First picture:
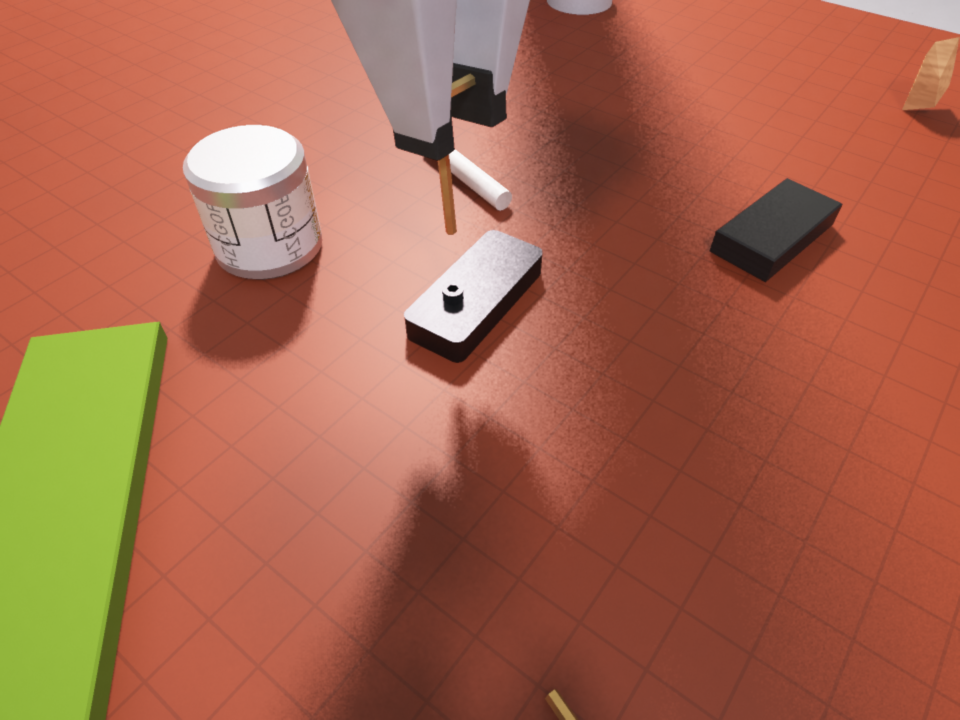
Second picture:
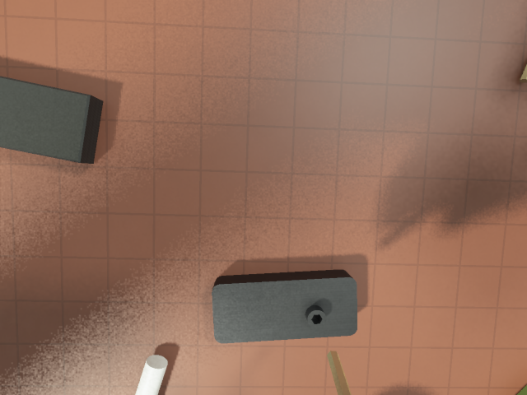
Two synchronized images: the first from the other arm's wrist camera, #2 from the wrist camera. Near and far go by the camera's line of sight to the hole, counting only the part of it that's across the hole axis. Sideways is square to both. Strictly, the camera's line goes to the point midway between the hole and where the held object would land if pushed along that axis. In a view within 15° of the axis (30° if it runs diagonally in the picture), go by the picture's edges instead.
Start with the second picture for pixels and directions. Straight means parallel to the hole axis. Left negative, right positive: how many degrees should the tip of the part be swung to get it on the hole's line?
-5°
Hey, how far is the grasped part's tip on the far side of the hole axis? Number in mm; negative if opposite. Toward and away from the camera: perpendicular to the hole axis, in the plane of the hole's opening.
-0.2
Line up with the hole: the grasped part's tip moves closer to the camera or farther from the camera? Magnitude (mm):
0.2 mm farther
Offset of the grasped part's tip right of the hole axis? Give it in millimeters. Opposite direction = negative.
-0.1
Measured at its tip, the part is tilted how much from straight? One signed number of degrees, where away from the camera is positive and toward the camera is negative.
-5°
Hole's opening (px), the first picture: (452, 288)
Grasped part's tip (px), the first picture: (451, 232)
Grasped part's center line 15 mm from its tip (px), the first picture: (446, 184)
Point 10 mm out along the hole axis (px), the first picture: (451, 263)
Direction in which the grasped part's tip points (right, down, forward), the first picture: [0.06, 0.74, 0.67]
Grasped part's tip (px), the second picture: (332, 354)
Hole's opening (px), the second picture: (316, 319)
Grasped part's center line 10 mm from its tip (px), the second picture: (341, 382)
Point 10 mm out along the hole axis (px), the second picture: (323, 334)
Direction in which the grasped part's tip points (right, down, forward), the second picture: [0.01, -0.20, 0.98]
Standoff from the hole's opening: 21.3 mm
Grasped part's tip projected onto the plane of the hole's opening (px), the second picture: (316, 319)
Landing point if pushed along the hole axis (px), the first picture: (453, 288)
